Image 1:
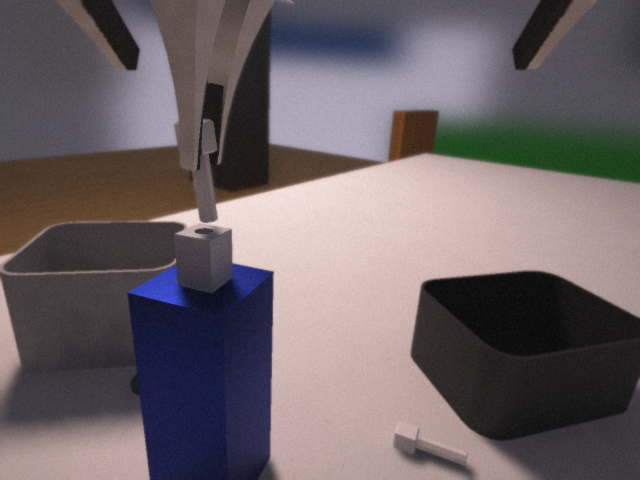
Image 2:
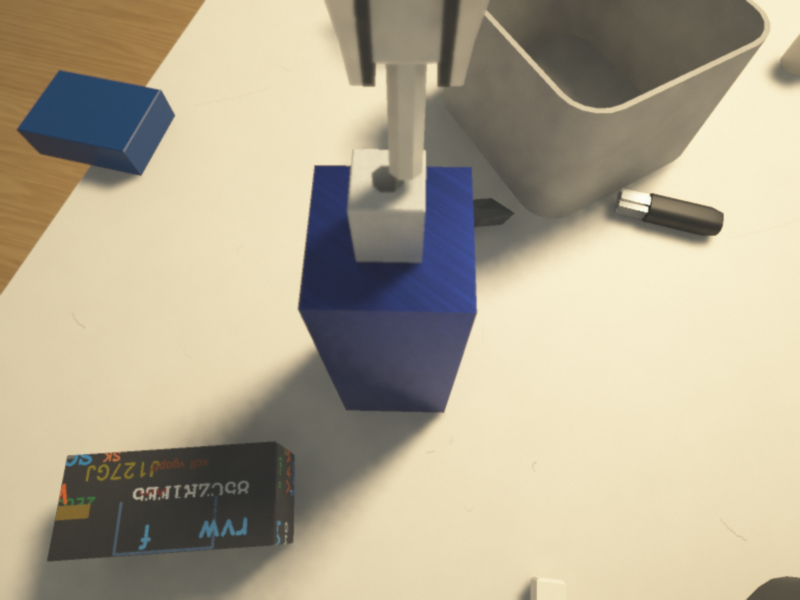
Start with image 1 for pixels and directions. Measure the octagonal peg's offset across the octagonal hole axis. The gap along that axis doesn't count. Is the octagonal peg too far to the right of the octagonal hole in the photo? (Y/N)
Y
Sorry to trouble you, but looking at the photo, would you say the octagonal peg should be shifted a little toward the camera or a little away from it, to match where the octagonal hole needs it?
toward
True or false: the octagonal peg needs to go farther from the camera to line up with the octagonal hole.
False
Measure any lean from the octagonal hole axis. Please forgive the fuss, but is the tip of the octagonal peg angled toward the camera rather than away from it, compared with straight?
Yes
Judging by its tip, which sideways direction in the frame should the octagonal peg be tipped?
Left
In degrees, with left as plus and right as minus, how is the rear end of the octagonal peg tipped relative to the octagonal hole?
+6°
